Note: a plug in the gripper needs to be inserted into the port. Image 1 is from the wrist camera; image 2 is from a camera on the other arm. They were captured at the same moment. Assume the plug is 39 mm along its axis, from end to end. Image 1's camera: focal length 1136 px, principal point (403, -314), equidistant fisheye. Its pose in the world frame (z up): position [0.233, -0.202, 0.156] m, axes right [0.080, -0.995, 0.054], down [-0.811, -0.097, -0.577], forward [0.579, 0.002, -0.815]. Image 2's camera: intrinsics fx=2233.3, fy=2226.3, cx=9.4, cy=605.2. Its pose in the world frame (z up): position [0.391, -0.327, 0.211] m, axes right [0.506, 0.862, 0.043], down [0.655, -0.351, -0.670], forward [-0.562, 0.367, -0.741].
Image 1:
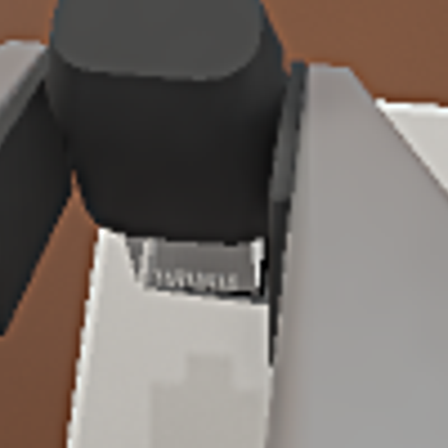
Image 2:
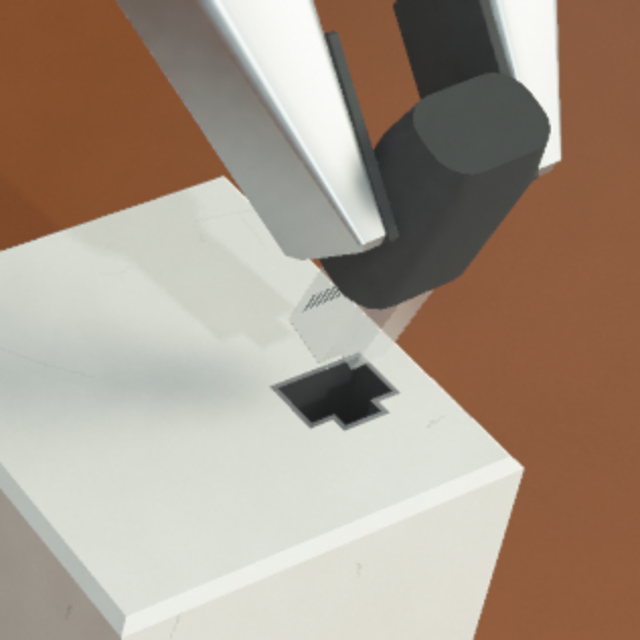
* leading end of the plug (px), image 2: (341, 325)
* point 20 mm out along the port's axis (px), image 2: (362, 258)

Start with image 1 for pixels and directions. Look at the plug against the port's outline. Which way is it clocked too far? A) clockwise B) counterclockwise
B

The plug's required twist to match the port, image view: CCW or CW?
CW
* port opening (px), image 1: (211, 260)
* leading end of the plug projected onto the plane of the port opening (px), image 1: (211, 269)

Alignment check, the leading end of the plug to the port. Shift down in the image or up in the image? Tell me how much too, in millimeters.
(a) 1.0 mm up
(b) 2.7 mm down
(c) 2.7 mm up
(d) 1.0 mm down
a
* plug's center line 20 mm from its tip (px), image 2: (409, 228)
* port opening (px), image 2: (335, 389)
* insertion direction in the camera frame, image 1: [-0.05, 0.58, 0.82]
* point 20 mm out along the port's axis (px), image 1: (188, 235)
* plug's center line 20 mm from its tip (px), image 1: (180, 156)
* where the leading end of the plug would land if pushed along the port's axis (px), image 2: (329, 384)

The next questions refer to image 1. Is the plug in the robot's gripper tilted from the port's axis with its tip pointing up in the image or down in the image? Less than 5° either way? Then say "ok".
down
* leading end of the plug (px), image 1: (201, 260)
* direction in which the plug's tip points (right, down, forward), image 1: [-0.05, 0.82, 0.57]
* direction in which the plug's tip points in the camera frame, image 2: [-0.24, 0.42, 0.88]

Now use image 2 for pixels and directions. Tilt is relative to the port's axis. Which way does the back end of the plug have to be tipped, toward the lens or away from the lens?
Away from the lens

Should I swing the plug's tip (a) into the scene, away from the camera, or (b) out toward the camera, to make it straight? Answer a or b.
b
